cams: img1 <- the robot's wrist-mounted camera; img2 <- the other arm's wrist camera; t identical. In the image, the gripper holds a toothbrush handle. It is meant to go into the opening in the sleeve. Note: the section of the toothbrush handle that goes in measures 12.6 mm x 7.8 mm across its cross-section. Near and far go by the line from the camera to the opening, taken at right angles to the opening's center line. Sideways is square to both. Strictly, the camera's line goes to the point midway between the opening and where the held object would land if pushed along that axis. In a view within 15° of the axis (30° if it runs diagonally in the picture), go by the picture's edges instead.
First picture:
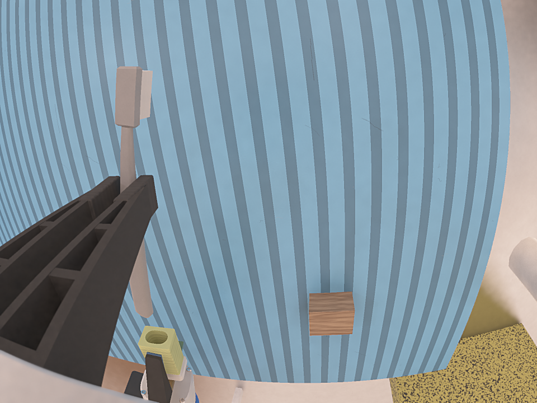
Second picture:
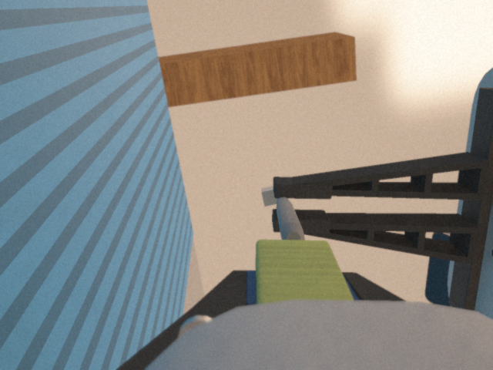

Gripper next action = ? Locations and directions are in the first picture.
Swing the toothbrush handle's tail end 6 degrees to the left and 6 degrees further from the camera, pivoting on its leading end. Turn it 14 degrees anticlockwise, as seen from its tail end. Move the toothbrush handle 1.8 mm to the right and 3.1 mm further from the camera. Then push it straight in.
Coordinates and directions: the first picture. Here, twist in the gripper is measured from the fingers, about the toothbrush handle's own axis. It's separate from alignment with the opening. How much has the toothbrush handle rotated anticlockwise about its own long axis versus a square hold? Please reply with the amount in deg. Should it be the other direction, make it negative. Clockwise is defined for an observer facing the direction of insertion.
-14
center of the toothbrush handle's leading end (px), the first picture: (144, 314)
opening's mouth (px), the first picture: (156, 337)
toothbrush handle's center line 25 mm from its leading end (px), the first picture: (140, 287)
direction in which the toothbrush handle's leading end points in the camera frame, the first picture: [-0.15, 0.89, 0.44]
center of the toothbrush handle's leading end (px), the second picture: (294, 243)
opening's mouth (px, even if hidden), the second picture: (290, 281)
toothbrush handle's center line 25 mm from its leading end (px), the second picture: (289, 227)
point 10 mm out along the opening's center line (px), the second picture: (288, 266)
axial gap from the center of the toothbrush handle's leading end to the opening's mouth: 28.3 mm
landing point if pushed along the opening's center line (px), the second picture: (304, 282)
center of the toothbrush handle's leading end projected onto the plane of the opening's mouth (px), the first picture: (155, 340)
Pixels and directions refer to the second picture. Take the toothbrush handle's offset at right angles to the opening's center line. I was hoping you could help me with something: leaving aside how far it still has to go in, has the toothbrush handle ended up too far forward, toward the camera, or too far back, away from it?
back
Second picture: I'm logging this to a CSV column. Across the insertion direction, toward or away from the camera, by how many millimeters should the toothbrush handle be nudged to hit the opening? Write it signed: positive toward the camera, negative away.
1.0
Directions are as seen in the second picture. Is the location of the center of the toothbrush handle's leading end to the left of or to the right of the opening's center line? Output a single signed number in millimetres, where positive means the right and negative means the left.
3.4
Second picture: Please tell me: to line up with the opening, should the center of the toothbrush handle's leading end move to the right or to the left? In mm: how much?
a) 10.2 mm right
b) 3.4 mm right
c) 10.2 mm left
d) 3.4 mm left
d
